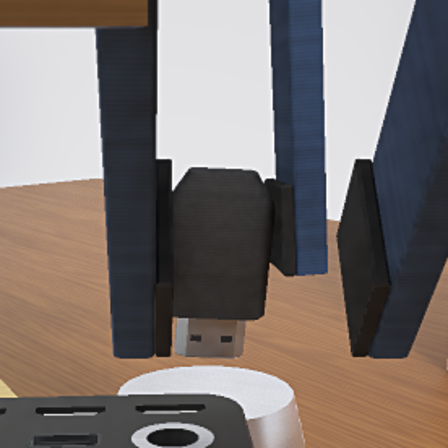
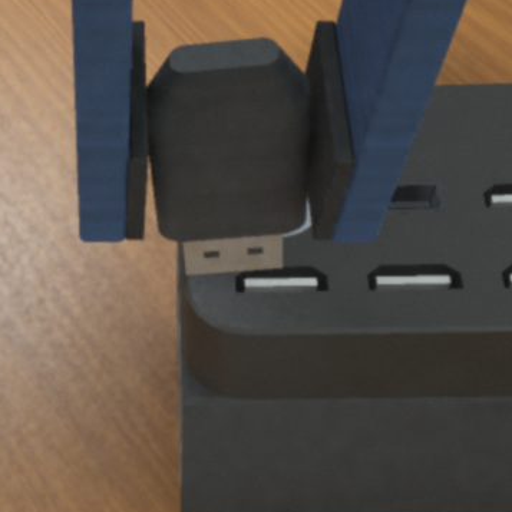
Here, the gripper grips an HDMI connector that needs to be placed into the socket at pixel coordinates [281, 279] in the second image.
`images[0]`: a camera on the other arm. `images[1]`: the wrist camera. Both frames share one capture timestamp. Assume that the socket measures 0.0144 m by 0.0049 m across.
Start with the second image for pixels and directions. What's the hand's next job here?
Swing the HDMI connector's tail end 5° right and 4° toward the camera, pivoting on its tip. Move the HDMI connector 7 mm right and 5 mm away from the camera. Then guide it straight in.
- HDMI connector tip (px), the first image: (208, 354)
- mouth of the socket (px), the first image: (170, 408)
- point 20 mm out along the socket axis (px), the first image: (168, 313)
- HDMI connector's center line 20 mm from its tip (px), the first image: (216, 259)
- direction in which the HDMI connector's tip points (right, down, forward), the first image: [-0.05, 0.89, 0.45]
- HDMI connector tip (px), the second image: (233, 261)
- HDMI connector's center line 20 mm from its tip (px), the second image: (228, 160)
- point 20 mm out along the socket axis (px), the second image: (292, 194)
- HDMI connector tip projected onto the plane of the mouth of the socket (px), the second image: (230, 301)
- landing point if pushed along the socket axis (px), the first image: (208, 401)
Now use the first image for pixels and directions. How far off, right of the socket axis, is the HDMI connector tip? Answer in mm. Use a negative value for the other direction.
+8
